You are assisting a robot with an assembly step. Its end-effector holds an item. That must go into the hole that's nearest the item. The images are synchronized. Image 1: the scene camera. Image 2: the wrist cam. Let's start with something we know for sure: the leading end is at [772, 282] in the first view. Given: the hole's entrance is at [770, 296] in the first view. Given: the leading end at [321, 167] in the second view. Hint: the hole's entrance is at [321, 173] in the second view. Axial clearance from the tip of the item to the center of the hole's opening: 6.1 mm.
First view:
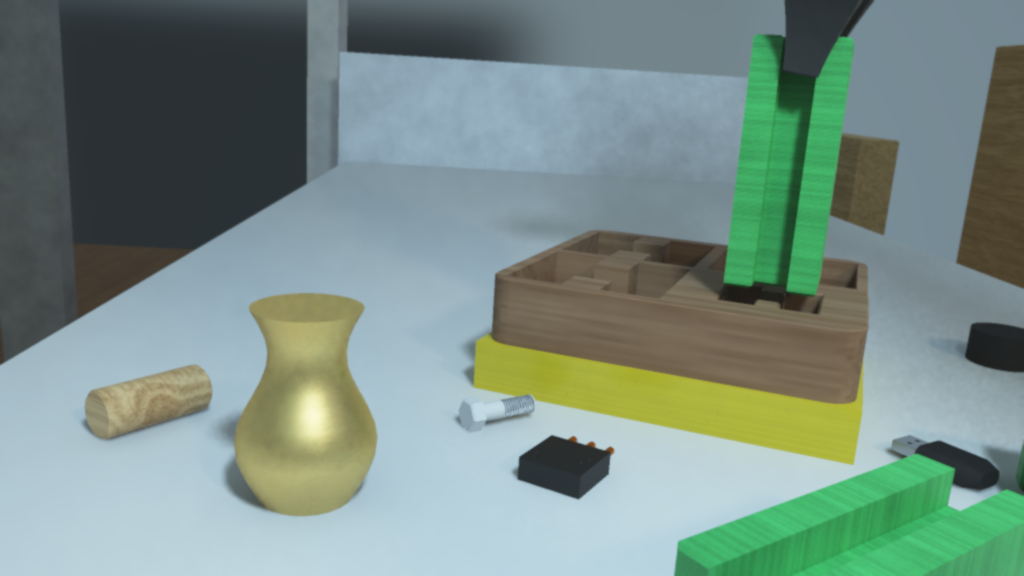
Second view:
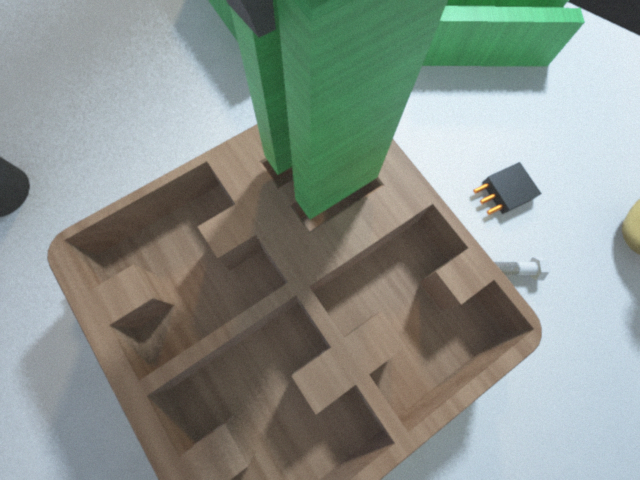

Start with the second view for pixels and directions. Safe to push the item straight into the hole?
Yes. It's lined up and straight, so guide it straight in.
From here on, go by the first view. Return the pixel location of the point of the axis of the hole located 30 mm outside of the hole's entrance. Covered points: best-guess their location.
[779, 230]
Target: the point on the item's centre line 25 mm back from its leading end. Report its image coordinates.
[780, 227]
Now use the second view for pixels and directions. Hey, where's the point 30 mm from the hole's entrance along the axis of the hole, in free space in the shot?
[323, 139]
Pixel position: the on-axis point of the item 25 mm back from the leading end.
[322, 138]
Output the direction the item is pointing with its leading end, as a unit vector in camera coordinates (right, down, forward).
[-0.05, 0.28, 0.96]
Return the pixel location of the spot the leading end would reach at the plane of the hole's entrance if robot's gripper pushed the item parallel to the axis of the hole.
[320, 173]
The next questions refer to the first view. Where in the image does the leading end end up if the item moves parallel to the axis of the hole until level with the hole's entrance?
[771, 296]
